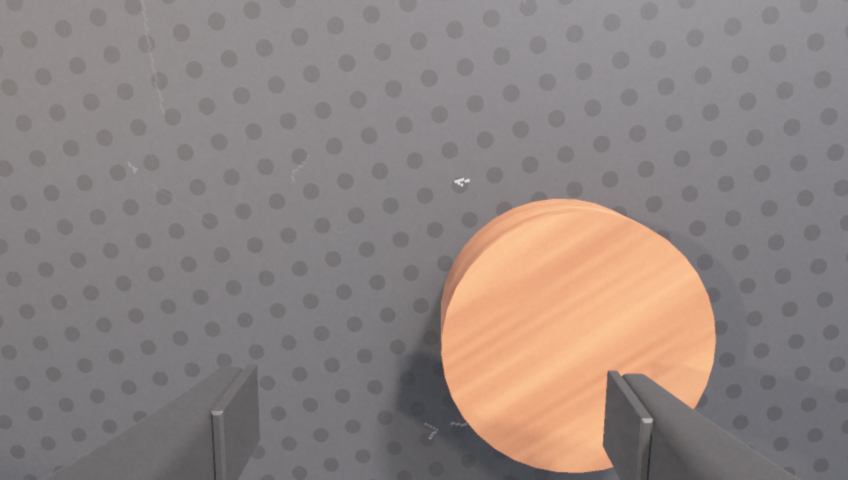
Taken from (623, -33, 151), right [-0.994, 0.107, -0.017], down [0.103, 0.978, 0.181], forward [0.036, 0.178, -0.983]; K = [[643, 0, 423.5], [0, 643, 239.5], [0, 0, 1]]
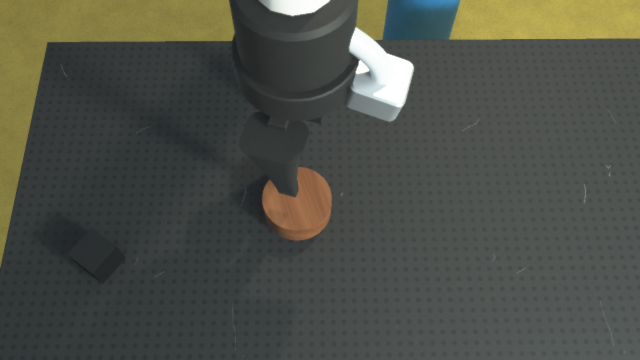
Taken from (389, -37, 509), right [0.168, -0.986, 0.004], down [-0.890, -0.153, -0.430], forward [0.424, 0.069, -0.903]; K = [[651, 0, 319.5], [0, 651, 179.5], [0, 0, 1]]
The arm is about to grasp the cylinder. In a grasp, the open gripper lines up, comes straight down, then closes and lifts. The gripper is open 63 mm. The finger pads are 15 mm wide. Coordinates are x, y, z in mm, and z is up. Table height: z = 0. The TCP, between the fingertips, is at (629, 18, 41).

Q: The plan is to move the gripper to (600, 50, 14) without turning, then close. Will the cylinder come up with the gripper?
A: No

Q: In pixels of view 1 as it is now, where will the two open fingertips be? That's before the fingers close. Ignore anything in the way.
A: (434, 471) and (707, 477)

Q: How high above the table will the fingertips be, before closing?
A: 14 mm
